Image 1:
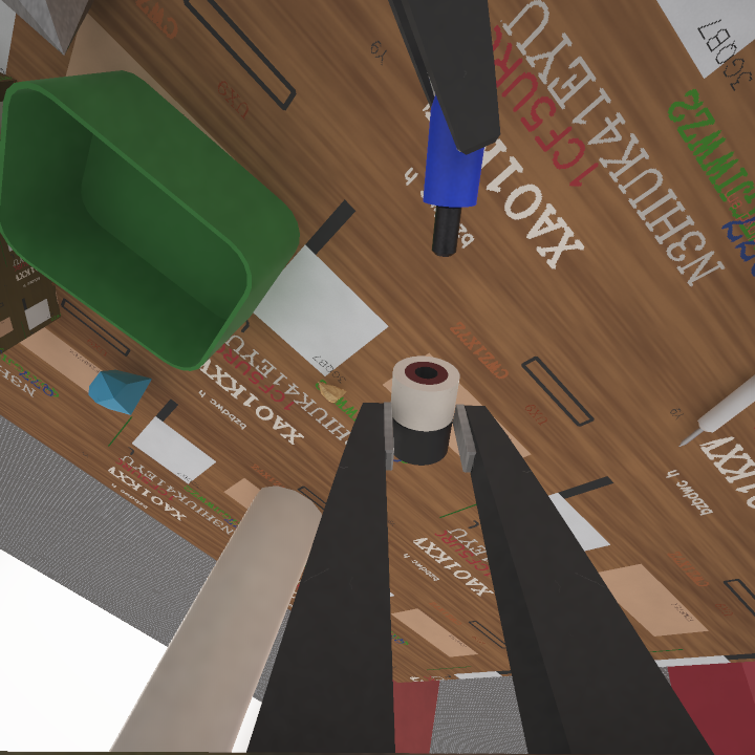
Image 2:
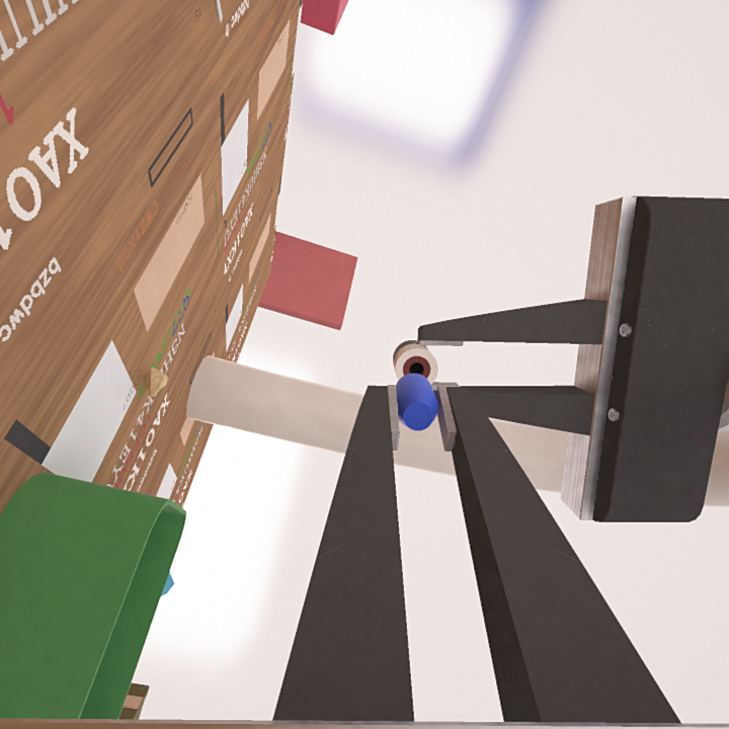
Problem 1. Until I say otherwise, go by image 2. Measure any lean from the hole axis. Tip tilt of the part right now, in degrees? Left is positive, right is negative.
-2°

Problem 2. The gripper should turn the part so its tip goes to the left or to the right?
So the tip goes to the left.

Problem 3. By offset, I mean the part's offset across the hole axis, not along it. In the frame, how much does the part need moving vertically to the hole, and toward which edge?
2 mm, toward the bottom edge

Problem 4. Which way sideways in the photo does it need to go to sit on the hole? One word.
right

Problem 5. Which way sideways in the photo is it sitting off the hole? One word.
left
